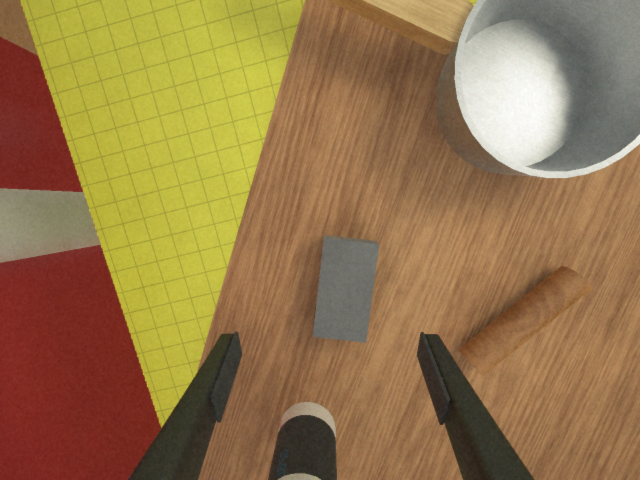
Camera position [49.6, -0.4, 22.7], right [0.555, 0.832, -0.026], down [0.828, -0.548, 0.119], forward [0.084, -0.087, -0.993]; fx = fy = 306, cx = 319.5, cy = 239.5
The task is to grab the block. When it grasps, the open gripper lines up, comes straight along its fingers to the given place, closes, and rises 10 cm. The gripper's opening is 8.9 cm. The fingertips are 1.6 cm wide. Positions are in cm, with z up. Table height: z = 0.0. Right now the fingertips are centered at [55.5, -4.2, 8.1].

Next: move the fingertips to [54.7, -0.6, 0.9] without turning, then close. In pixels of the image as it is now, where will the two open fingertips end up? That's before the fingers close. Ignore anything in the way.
[303, 264] and [427, 263]

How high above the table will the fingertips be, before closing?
0.9 cm

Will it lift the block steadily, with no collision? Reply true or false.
true
